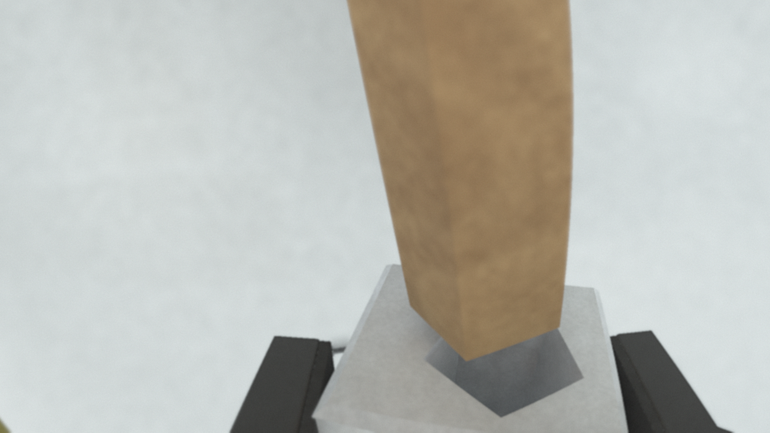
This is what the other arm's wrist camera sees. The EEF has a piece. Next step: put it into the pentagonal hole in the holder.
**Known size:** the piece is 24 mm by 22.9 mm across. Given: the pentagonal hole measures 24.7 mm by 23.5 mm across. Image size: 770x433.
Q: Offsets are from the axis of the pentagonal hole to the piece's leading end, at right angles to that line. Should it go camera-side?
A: Yes.

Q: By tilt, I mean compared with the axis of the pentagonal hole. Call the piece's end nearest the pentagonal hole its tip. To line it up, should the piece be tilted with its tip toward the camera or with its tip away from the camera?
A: Tilt it 8° with its tip toward the camera.

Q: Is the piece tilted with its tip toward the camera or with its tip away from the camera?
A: It's tilted 8° with its tip away from the camera.

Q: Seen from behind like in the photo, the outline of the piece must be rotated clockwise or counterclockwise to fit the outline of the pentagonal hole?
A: counterclockwise

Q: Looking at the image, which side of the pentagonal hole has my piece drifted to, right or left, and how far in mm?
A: Left, 4.3 mm

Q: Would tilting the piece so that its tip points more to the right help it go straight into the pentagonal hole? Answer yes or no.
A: no

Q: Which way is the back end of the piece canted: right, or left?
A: It's canted left.

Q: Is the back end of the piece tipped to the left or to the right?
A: left
